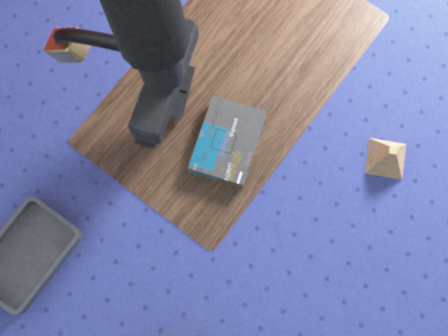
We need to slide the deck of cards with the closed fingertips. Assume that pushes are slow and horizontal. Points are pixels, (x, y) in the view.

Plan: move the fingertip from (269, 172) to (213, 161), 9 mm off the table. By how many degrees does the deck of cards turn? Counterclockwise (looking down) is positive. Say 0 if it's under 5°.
-42
